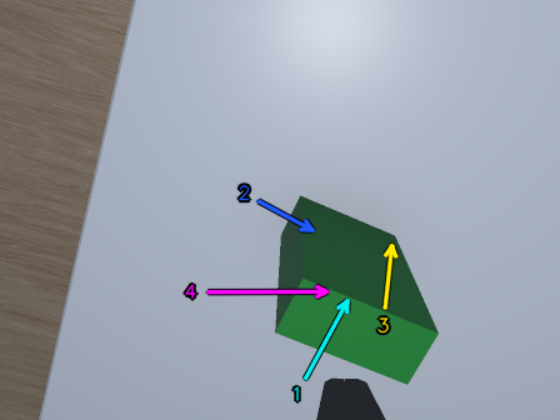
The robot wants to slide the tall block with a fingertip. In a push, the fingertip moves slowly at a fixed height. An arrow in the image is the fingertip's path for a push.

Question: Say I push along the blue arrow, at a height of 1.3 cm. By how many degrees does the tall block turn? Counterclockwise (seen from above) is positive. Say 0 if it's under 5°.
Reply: 0
